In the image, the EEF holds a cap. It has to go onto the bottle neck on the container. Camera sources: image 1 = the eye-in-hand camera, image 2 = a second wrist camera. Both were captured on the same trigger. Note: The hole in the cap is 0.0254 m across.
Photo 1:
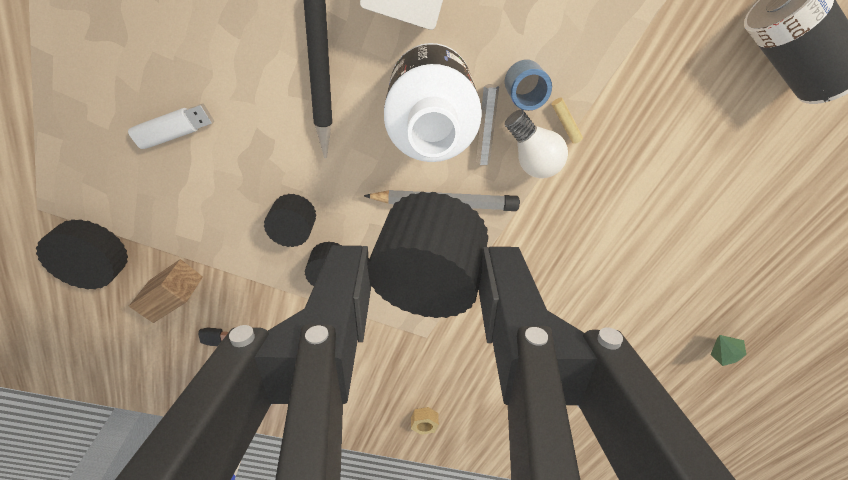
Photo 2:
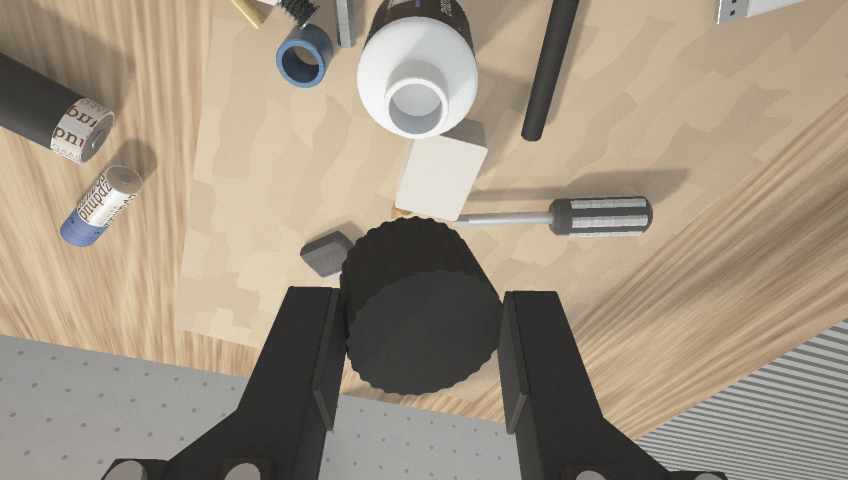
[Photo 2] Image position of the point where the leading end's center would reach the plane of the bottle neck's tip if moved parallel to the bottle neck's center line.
x=417, y=112
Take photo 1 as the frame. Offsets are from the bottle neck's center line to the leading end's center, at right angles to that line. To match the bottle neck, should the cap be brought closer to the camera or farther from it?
Farther
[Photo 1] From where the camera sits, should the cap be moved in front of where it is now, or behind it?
behind
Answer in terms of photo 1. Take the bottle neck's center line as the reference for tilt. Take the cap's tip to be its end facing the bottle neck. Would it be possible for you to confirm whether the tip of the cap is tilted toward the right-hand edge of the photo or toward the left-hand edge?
It is tilted toward the right-hand edge.
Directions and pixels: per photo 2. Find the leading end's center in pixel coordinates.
x=407, y=276
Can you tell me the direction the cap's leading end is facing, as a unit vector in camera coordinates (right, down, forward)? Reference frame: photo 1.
[0.24, -0.73, 0.64]
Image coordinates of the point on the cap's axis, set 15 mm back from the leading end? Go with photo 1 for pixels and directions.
x=425, y=269
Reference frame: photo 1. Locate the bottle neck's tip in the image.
x=433, y=133
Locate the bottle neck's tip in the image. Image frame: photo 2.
x=415, y=110
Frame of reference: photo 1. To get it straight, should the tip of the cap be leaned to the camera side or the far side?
Lean it 12° to the far side.
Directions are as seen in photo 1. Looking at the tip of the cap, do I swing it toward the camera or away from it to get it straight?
Away
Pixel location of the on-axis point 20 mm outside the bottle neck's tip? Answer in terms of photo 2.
x=413, y=138
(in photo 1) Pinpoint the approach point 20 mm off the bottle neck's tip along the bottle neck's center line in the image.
x=434, y=151
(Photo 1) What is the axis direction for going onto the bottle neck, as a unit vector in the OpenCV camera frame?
[0.00, -0.58, 0.82]
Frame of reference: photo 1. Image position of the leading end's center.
x=437, y=230
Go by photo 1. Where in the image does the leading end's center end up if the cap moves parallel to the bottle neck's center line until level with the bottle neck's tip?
x=432, y=132
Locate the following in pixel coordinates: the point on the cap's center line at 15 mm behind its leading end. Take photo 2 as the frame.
x=421, y=318
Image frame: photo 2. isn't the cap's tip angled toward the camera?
no
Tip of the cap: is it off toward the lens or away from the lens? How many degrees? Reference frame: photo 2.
Away from the lens, 14°
